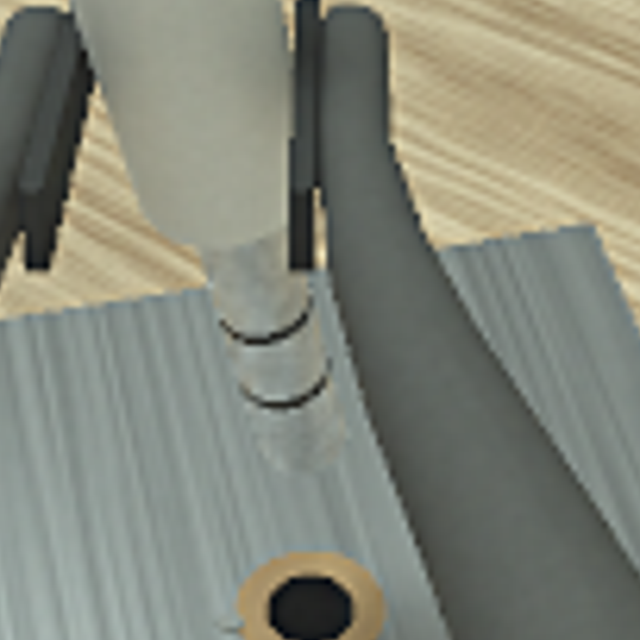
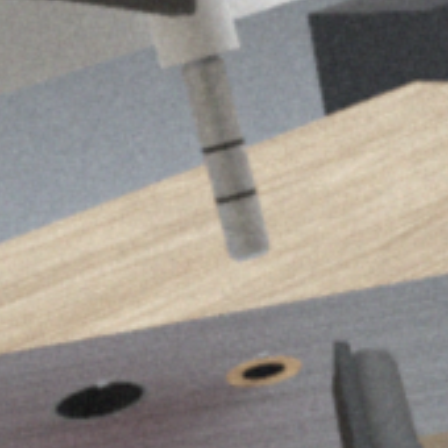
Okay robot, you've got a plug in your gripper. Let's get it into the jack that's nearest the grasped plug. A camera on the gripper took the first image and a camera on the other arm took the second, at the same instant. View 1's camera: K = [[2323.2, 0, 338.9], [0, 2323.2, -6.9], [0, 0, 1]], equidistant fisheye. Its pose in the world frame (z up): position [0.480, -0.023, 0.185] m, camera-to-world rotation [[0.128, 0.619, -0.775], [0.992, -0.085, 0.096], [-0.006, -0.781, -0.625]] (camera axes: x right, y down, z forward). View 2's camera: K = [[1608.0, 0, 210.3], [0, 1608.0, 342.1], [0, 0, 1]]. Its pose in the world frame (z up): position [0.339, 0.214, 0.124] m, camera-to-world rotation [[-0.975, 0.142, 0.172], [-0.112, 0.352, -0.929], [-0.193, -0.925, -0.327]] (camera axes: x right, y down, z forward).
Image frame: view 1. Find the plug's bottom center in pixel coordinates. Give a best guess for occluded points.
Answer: x=305, y=445
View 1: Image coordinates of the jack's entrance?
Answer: x=310, y=610
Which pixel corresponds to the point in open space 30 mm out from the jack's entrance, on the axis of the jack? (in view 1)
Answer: x=303, y=349
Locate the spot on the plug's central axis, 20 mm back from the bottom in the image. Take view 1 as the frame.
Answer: x=255, y=274
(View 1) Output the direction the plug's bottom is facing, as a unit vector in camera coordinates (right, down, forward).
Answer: [0.15, 0.70, 0.69]
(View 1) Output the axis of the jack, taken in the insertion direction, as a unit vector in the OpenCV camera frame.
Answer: [0.01, 0.78, 0.62]
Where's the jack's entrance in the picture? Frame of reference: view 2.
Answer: x=263, y=371
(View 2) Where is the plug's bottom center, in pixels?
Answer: x=251, y=257
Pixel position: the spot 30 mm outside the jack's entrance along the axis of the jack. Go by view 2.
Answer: x=226, y=182
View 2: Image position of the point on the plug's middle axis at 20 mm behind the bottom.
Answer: x=217, y=125
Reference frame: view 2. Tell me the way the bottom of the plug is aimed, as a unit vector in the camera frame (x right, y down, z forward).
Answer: [0.25, 0.95, 0.16]
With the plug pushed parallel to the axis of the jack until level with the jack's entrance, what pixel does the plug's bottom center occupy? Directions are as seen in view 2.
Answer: x=273, y=370
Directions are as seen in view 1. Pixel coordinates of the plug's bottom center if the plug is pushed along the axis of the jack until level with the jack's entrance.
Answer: x=309, y=593
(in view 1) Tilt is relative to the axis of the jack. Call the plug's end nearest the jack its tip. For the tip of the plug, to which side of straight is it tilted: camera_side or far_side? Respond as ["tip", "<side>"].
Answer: ["tip", "far_side"]
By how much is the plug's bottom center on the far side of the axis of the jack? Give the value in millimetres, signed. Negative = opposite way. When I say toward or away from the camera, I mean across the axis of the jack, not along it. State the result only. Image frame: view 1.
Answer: +1.6
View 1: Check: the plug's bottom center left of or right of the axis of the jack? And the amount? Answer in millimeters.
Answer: 0.0 mm
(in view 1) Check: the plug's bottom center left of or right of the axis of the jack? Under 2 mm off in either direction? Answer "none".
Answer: none
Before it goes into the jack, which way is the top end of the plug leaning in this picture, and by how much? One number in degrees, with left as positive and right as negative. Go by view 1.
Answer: 8.6°
